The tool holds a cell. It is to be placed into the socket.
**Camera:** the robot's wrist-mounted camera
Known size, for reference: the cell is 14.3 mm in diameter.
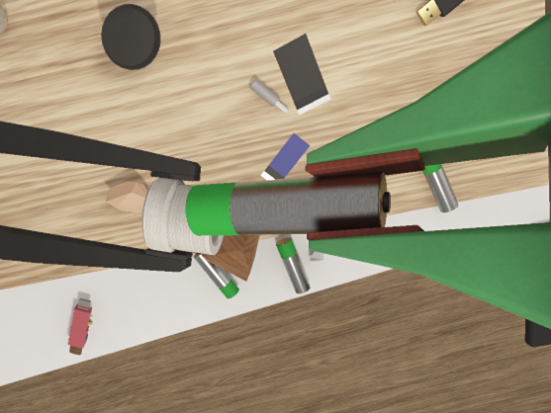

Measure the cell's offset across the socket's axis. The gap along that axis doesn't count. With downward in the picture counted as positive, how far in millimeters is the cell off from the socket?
-2.7 mm
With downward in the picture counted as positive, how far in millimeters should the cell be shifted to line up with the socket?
+2.7 mm
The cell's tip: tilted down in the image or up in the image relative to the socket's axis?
Down
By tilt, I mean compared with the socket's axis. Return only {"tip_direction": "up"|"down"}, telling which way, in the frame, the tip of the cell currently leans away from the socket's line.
{"tip_direction": "down"}
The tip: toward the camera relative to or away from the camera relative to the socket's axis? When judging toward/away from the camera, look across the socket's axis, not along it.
Toward
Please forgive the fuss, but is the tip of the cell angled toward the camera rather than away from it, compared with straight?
No
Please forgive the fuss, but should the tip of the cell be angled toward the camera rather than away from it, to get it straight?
Yes
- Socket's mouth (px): [218, 222]
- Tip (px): [196, 210]
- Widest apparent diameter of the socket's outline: 44 px
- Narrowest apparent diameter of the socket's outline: 11 px
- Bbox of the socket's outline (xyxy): [212, 200, 224, 244]
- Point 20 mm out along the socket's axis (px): [274, 230]
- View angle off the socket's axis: 76 deg
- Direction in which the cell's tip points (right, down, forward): [-0.88, -0.03, 0.47]
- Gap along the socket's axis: 1.7 mm
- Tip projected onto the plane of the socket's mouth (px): [191, 209]
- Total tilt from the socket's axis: 15 deg
